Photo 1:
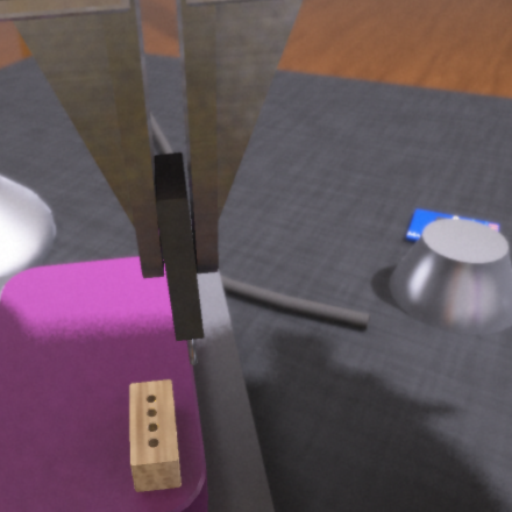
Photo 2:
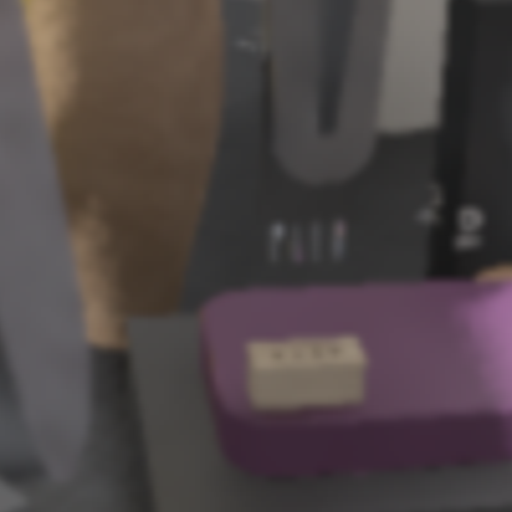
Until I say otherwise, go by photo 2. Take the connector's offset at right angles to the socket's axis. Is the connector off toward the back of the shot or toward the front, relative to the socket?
Toward the front

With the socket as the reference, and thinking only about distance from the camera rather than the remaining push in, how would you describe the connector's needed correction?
Further from the camera

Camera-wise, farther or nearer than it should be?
Nearer

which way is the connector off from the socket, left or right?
left

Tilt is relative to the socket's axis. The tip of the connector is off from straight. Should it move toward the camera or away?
away
